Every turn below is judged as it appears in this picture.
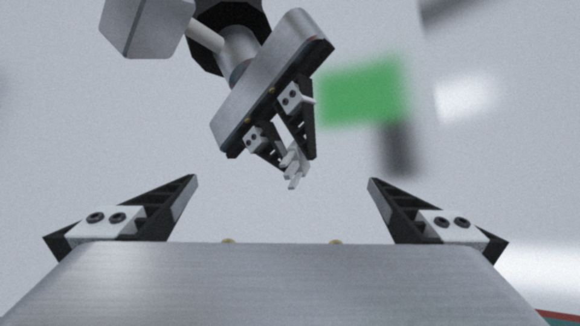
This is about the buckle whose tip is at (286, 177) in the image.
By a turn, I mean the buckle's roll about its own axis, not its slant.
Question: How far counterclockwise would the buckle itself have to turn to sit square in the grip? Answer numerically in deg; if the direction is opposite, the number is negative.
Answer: 29
